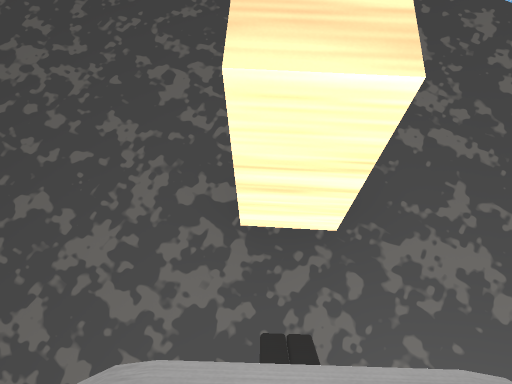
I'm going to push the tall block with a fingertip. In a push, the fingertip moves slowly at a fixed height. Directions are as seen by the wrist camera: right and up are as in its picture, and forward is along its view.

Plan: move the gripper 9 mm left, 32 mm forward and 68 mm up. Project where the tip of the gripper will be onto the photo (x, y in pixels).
(259, 174)

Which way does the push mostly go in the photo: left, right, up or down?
up

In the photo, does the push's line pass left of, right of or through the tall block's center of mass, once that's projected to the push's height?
Left of it

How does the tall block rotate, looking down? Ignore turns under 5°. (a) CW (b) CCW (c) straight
a

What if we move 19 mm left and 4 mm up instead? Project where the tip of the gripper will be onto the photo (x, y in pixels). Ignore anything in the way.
(231, 349)
